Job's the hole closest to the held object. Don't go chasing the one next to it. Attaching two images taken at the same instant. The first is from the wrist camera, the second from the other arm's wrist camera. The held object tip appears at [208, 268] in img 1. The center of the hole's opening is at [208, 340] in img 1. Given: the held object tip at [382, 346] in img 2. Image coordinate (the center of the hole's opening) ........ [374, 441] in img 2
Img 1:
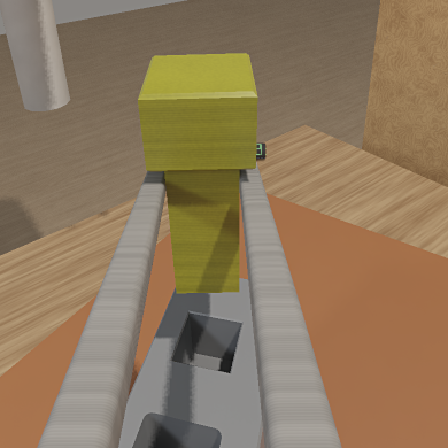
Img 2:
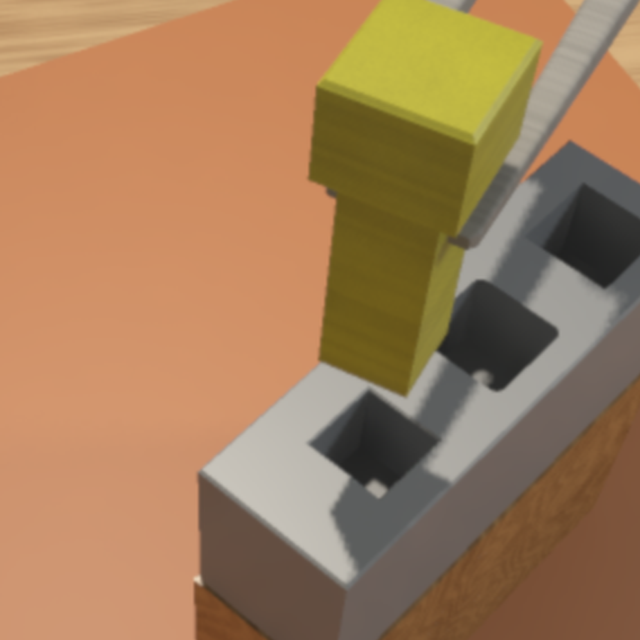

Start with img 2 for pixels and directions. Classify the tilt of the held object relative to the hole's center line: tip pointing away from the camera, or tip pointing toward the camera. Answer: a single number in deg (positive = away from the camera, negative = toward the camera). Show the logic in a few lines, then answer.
Tip at [382, 346]
50 mm back along its center line: [415, 152]
If it were straight, that would be at [413, 161]
The difference has a component of 9.7 px away from the camera
At about 4.34 px/mm, that's 9.7 / 4.34 = 2.2 mm
Its tail end leans asin(2.2 / 50) = 3° that way, so its tip points toward the camera
Final answer: -3
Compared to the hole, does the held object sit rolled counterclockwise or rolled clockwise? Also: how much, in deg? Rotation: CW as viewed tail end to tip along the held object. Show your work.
Across its tip, its midline runs from [339, 328] to [426, 364]
Matched to the hole, that would run from [346, 320] to [420, 372]
So it's rolled about 14° counterclockwise
Final answer: 14° counterclockwise
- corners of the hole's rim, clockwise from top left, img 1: [189, 312], [241, 321], [230, 372], [171, 359]
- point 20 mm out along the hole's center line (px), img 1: [205, 300]
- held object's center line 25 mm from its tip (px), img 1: [205, 208]
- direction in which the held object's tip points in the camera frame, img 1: [0.03, 0.87, 0.49]
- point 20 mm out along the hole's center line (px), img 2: [383, 387]
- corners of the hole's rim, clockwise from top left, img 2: [308, 443], [368, 388], [439, 439], [379, 497]
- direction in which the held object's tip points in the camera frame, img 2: [-0.01, 0.50, 0.87]
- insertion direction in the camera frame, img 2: [0.00, 0.46, 0.89]
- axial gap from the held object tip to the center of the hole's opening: 33.6 mm
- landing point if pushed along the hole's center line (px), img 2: [367, 440]
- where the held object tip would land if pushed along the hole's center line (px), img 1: [212, 338]
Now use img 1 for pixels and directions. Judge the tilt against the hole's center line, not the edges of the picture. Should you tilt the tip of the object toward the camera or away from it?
toward
